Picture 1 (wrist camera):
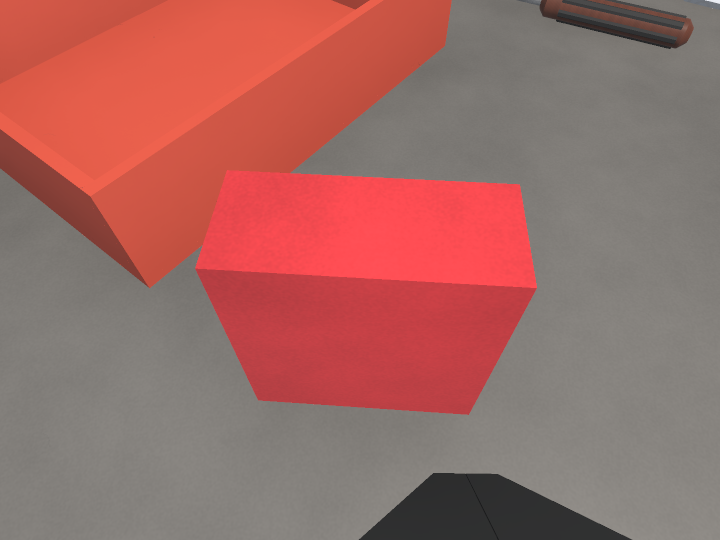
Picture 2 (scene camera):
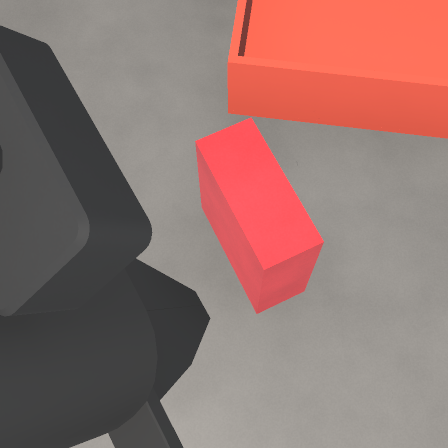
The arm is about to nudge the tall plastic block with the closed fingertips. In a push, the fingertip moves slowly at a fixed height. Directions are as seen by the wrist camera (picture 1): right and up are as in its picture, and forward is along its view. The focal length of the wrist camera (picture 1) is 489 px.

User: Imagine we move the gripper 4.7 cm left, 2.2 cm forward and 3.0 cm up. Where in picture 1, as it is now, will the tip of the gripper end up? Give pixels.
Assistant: (253, 322)

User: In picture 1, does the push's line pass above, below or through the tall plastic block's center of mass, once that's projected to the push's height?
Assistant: Below it

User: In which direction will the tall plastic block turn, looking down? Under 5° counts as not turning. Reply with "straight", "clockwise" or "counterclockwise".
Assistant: clockwise

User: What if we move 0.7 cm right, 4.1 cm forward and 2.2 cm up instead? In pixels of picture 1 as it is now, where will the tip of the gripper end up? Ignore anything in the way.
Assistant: (459, 345)

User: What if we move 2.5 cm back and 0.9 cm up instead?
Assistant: (499, 497)

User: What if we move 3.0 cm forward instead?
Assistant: (439, 435)
